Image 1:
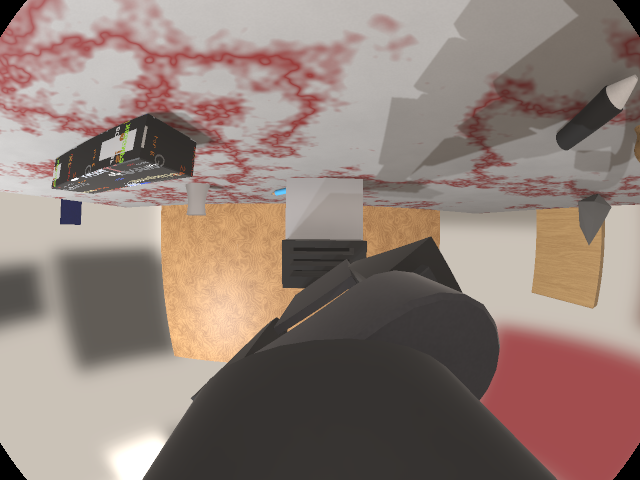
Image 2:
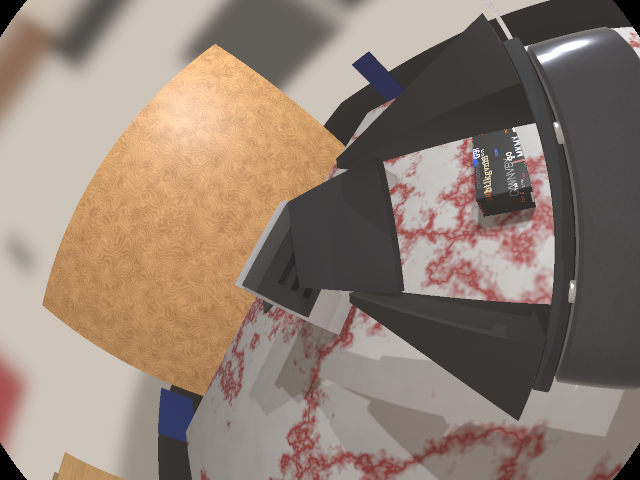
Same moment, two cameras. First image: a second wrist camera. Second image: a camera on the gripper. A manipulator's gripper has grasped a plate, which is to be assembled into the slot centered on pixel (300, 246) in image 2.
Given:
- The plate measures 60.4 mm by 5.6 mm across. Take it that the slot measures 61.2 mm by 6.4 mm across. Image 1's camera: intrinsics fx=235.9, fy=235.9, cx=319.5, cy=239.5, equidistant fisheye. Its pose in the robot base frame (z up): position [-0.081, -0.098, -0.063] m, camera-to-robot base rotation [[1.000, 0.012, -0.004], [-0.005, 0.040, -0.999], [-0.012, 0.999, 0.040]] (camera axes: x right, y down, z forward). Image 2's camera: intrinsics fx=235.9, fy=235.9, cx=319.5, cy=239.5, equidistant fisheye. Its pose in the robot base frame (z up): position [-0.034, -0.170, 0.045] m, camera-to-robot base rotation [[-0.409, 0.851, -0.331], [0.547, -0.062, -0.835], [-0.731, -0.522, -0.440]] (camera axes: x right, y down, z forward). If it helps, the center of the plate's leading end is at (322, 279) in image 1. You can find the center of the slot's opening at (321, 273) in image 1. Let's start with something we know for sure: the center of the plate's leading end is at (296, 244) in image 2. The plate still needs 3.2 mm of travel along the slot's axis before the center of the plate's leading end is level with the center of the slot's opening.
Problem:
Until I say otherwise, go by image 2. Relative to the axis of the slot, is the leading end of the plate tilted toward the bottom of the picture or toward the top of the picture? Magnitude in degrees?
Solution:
3.4° down
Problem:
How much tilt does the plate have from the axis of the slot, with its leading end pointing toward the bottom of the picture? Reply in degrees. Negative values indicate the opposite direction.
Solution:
3.4
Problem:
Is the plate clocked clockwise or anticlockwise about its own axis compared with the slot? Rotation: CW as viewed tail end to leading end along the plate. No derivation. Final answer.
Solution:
anticlockwise
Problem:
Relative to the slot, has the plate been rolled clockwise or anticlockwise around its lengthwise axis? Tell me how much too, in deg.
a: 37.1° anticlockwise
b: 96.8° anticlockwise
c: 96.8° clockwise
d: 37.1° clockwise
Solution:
a
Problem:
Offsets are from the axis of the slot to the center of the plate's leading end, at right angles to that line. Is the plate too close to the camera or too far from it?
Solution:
Too close
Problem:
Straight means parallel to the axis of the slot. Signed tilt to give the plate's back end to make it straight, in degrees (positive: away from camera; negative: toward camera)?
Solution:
-2.3°
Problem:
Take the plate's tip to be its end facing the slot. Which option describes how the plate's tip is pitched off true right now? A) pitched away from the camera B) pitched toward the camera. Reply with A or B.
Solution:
B
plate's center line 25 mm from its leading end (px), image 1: (320, 285)
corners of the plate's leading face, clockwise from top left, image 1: (295, 294), (346, 258), (350, 263), (298, 299)
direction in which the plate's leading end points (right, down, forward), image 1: [0.08, -0.04, 1.00]
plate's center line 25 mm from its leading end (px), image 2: (316, 239)
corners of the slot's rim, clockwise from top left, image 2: (314, 210), (320, 214), (285, 286), (277, 282)
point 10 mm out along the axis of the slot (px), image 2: (307, 246)
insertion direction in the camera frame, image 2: [-0.55, 0.06, 0.84]
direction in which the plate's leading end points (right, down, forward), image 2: [-0.57, 0.12, 0.81]
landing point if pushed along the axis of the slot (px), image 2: (294, 244)
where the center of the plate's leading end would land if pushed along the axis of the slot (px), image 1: (322, 279)
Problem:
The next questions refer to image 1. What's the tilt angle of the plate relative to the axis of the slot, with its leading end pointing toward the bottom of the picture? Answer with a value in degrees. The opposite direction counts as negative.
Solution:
0.0
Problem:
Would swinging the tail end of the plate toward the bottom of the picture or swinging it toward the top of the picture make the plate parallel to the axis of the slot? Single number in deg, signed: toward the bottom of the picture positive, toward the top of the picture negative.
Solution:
0.0
